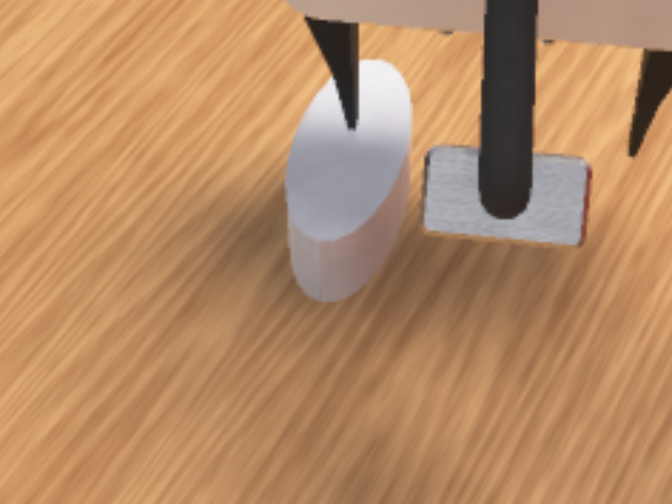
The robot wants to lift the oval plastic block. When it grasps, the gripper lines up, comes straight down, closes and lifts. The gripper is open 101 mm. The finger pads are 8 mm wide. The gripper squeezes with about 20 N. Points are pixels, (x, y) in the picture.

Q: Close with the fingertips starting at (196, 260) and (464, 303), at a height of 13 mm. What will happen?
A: It slips out as the fingers close.
